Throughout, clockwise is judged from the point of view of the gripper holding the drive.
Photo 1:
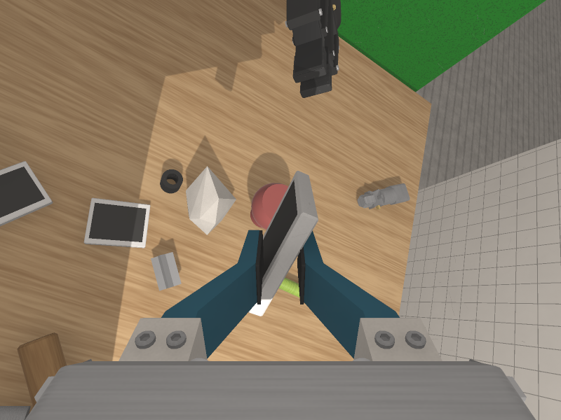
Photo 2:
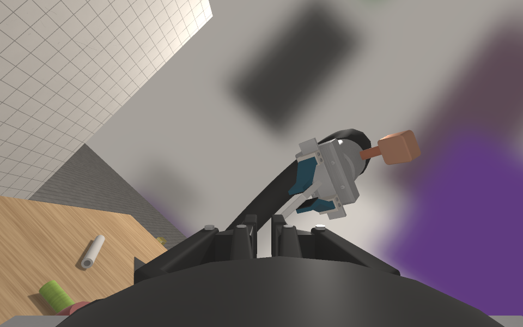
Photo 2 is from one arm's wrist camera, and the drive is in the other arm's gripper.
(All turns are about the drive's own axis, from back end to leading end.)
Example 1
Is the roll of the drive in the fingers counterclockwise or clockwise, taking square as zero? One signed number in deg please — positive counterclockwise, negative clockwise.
-25
